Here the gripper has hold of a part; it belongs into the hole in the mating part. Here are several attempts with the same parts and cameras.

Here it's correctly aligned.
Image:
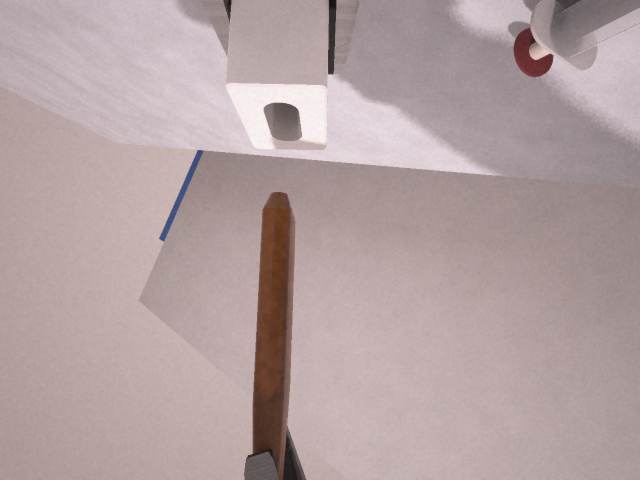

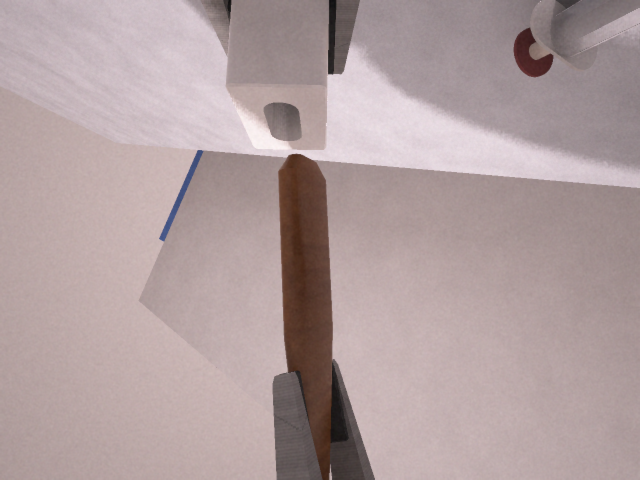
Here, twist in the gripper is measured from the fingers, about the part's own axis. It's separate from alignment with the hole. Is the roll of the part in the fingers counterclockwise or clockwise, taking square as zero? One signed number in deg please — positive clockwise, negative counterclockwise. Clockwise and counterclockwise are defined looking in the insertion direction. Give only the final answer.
0

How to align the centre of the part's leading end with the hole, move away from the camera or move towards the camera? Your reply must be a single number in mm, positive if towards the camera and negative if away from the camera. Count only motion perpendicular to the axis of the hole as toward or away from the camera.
5

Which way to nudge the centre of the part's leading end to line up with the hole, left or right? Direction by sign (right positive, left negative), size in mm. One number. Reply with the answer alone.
-4

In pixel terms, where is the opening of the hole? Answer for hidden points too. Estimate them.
(284, 123)

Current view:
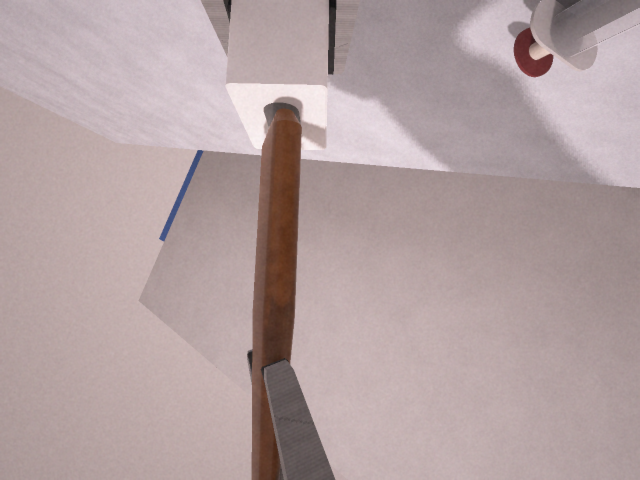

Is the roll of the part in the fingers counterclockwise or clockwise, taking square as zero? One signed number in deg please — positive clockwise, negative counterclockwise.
0

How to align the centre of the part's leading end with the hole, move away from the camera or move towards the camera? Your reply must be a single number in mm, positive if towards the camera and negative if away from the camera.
-5

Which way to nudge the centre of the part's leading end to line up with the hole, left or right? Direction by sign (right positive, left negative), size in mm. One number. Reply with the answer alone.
1

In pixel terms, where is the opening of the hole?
(284, 123)

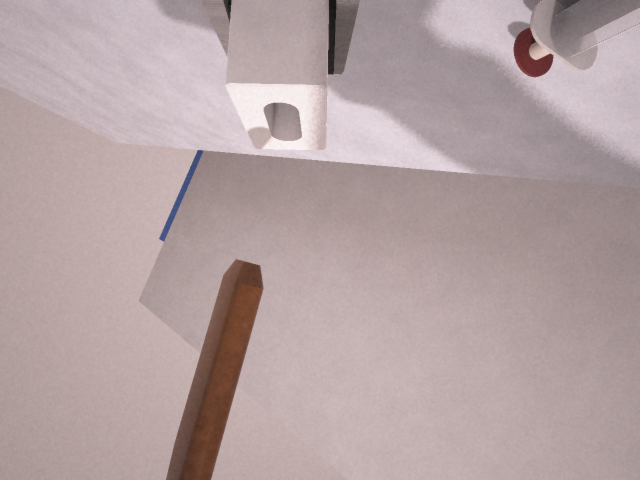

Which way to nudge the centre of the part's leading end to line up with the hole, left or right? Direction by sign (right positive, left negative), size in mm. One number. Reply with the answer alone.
6

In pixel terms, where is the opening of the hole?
(284, 123)
